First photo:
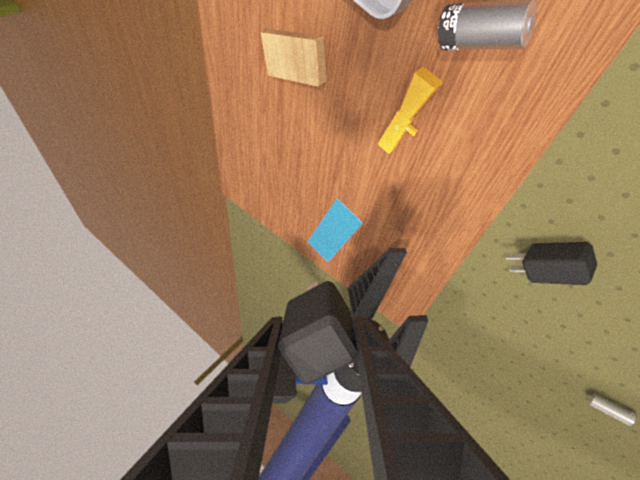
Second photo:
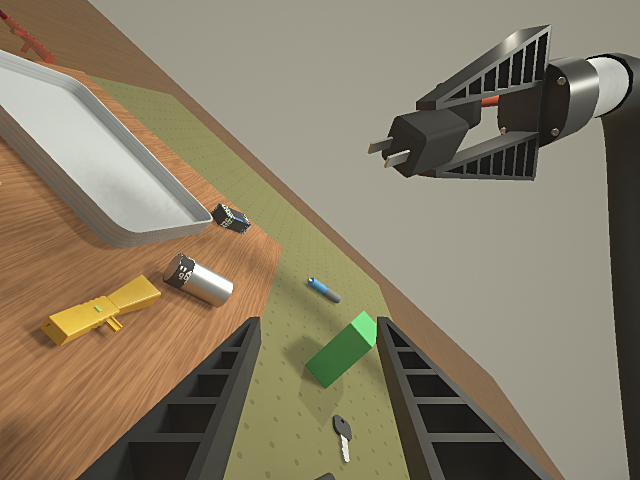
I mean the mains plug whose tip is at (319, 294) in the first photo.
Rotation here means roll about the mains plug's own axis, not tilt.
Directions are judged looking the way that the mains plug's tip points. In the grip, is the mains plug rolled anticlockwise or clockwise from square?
anticlockwise

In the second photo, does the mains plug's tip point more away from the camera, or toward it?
toward
